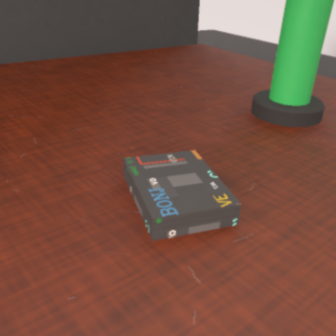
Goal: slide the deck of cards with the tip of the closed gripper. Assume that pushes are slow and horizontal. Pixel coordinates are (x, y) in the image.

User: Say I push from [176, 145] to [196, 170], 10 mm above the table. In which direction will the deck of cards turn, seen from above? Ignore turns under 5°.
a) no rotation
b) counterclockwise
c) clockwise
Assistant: c
